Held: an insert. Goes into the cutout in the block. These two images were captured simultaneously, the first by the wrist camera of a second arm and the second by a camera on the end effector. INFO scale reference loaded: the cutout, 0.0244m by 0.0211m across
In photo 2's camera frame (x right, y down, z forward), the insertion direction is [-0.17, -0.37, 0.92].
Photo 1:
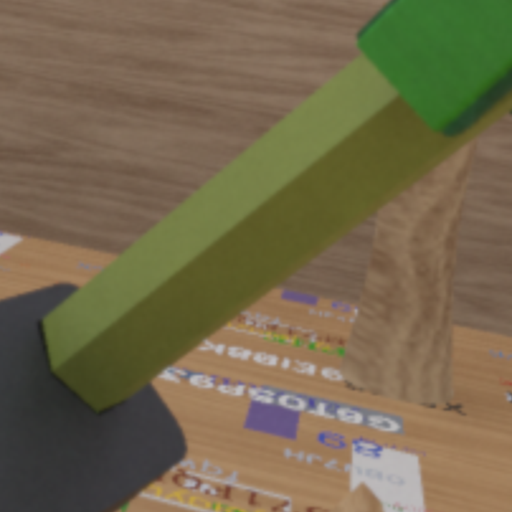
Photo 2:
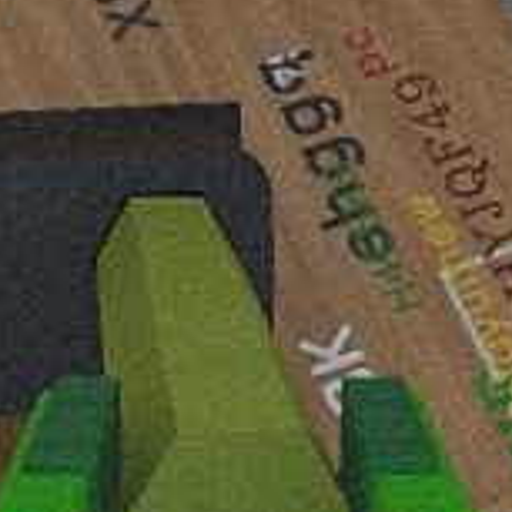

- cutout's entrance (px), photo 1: (82, 361)
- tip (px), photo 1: (85, 358)
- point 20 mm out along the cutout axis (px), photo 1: (148, 304)
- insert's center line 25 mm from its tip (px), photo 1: (169, 292)
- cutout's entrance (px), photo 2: (165, 257)
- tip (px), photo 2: (167, 258)
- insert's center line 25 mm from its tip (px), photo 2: (178, 299)
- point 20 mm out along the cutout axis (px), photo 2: (181, 283)
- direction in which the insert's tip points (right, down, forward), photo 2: [-0.11, -0.41, 0.91]
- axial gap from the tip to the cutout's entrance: 1.0 mm
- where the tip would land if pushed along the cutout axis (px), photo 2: (166, 257)
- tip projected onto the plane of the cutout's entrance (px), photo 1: (82, 361)
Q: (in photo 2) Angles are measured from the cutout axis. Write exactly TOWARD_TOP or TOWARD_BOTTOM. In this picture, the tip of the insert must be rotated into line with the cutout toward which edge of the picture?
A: TOWARD_BOTTOM
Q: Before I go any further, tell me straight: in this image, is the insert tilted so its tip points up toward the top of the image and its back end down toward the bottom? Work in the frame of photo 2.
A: Yes
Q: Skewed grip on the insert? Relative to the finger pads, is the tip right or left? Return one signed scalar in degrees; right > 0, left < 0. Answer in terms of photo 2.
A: -6
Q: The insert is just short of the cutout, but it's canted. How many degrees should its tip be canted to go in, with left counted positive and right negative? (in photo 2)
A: +3°
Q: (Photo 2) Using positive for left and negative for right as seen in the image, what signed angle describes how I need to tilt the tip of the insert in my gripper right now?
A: 3°
